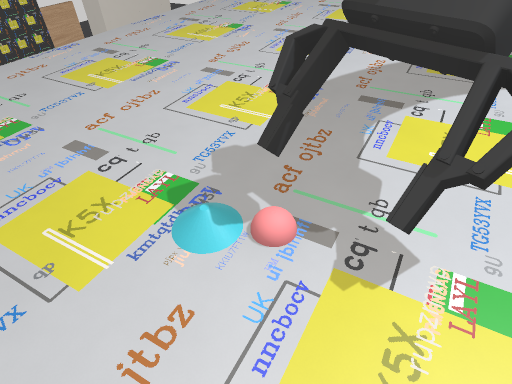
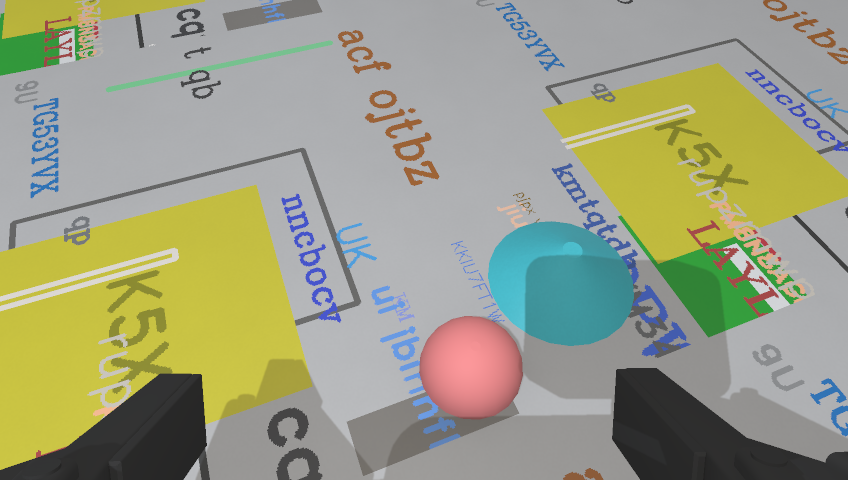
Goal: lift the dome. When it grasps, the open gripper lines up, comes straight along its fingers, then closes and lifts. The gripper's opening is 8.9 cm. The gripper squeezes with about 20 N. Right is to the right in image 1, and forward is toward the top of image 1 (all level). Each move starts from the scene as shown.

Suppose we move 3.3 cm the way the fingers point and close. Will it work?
No

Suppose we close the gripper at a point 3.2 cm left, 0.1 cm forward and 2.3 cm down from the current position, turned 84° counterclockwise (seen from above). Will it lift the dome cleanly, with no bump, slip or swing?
No
